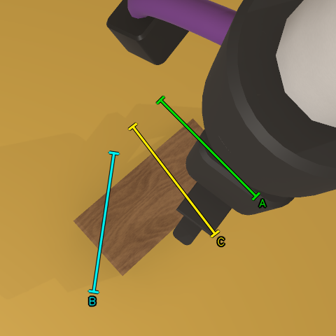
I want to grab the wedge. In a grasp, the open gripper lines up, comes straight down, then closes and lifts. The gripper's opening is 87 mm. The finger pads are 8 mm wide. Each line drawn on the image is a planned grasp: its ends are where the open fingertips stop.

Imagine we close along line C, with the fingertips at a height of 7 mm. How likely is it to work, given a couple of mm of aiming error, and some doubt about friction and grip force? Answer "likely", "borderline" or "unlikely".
likely
